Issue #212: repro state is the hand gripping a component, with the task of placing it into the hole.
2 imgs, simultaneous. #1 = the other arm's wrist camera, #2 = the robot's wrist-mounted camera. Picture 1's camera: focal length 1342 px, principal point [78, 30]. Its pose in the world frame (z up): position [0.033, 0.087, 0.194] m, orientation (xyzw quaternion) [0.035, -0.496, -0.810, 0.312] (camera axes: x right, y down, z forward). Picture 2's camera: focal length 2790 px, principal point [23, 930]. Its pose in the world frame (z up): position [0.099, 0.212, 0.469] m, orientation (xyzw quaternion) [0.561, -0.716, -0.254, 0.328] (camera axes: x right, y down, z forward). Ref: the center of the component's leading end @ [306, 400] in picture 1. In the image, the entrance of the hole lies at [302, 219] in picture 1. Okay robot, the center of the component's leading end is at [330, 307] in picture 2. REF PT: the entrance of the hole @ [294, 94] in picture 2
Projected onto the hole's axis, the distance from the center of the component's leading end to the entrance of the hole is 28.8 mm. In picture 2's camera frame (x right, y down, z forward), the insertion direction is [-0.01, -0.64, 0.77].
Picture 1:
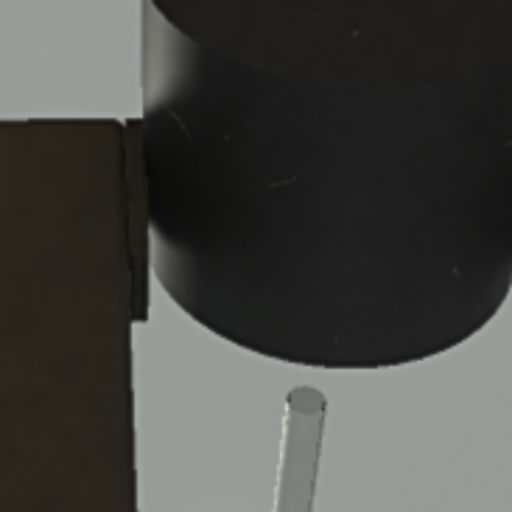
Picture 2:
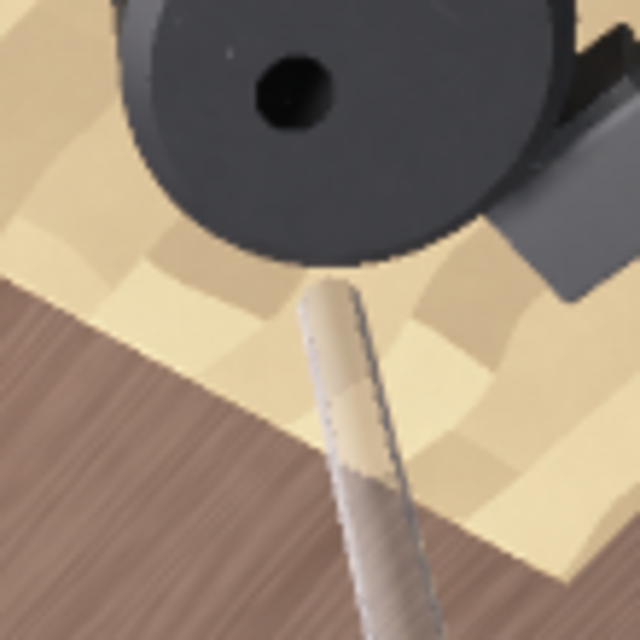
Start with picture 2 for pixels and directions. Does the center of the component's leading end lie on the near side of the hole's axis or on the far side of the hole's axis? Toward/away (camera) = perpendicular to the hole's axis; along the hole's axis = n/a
Far side

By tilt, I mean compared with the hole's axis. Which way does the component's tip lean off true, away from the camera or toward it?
Away

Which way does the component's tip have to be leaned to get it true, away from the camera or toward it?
Toward
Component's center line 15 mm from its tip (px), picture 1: [295, 490]
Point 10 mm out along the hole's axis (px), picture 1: [297, 293]
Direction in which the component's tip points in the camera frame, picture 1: [0.00, -0.86, -0.52]
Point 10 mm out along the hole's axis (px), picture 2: [307, 148]
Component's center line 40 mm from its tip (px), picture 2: [396, 597]
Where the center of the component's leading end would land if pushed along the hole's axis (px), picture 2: [293, 135]
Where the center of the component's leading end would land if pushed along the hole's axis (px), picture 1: [323, 204]
